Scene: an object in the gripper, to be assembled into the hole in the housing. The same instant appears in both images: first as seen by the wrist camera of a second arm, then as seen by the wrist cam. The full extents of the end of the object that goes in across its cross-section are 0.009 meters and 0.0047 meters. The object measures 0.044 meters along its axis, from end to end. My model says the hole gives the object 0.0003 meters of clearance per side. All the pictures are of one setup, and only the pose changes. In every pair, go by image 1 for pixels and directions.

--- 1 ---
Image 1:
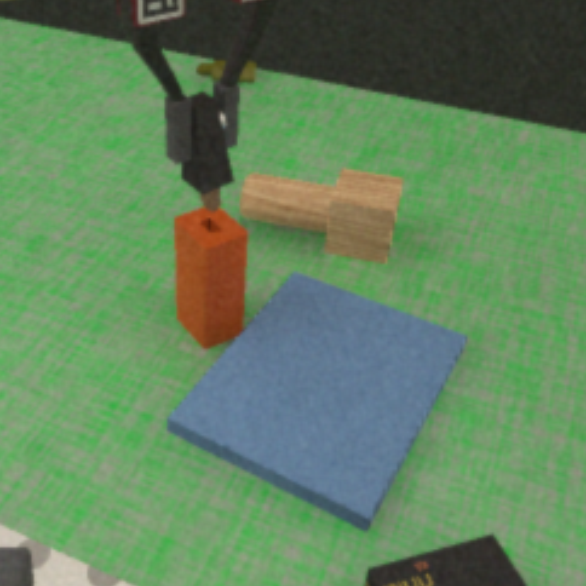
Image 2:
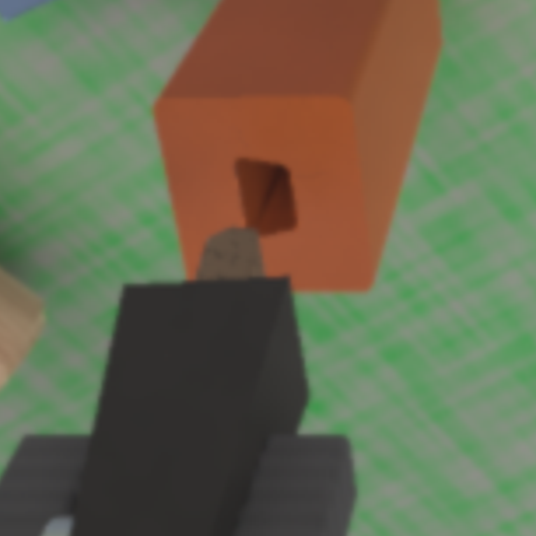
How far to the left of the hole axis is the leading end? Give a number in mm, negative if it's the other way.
0.1
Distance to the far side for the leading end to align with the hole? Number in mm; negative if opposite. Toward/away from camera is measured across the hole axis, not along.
-0.2
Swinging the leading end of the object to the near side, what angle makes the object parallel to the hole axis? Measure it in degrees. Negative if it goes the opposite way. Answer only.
0
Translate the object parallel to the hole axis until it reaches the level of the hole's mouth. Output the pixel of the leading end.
[210, 224]
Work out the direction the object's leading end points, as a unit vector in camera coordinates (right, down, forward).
[0.10, 0.77, 0.63]

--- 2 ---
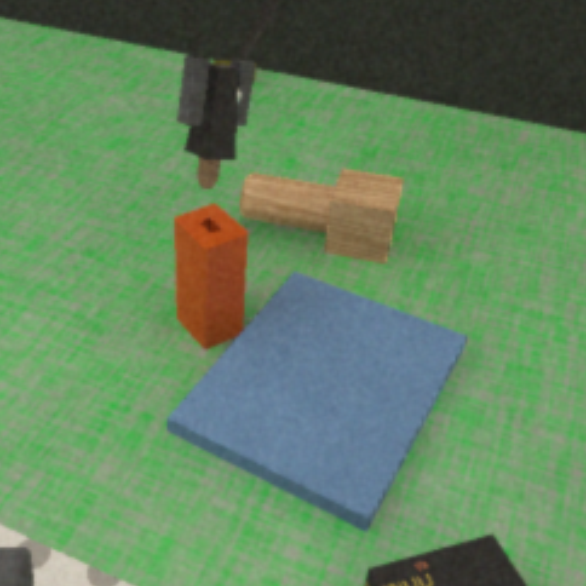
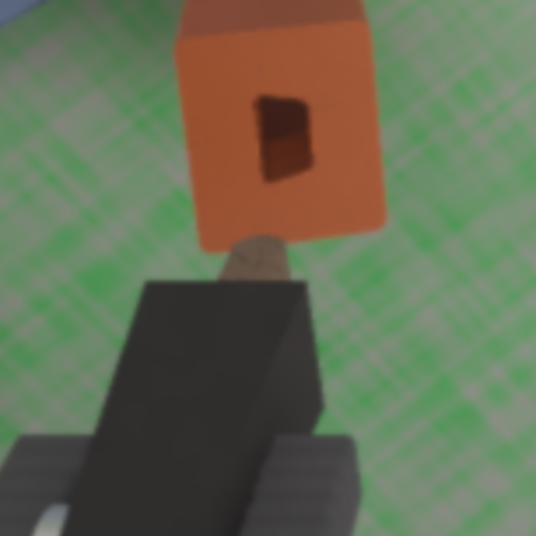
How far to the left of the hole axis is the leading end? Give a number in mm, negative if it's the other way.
2.2
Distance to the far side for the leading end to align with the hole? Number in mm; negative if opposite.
-6.7
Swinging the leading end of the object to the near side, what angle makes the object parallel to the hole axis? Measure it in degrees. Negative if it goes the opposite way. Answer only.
-18
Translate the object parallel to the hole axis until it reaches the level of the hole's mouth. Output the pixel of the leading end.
[205, 215]
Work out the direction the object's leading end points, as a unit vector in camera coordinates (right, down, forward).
[-0.13, 0.92, 0.37]

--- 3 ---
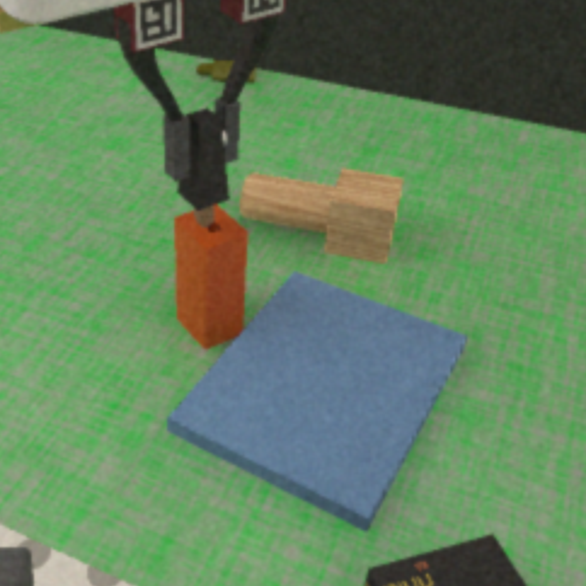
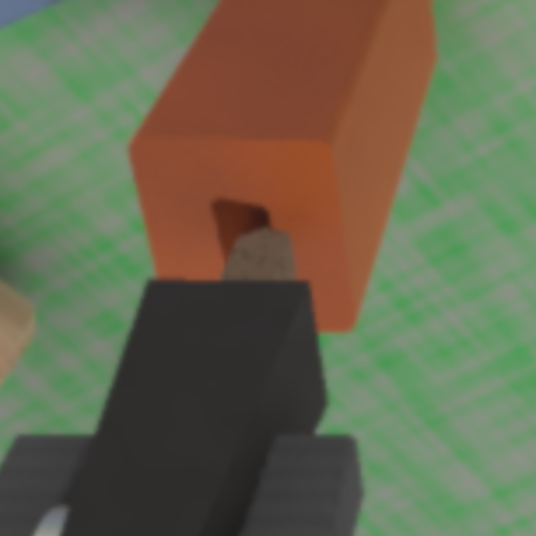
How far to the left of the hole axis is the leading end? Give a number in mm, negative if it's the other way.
2.9
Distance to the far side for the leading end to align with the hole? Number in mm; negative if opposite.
3.1
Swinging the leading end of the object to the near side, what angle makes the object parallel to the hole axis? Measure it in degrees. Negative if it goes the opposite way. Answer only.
0
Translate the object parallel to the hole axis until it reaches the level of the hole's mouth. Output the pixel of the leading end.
[203, 229]
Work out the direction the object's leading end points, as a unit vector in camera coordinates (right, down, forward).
[0.00, 0.77, 0.63]

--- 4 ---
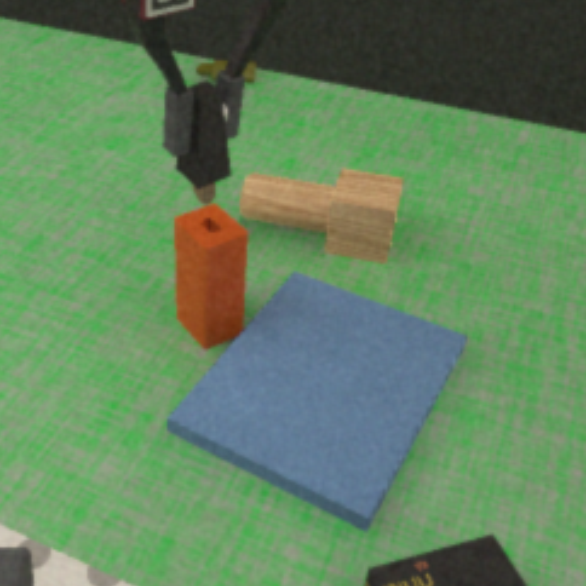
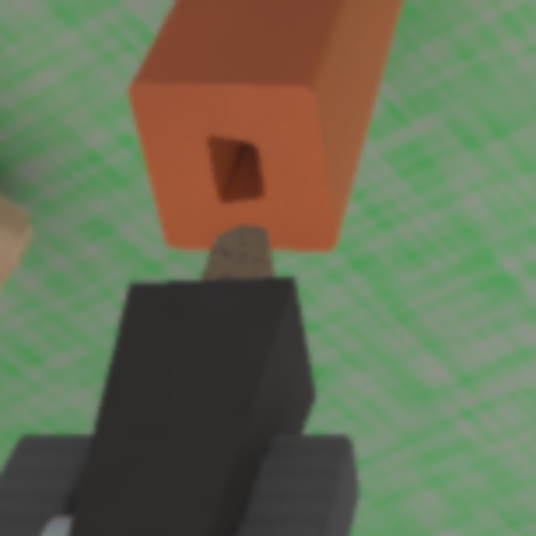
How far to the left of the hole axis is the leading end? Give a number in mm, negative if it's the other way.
2.7
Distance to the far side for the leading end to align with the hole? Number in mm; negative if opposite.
8.6
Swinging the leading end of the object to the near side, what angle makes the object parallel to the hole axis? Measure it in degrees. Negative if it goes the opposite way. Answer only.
5
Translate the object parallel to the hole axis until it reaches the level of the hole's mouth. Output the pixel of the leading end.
[203, 238]
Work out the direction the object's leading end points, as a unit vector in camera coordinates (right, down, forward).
[0.01, 0.72, 0.69]
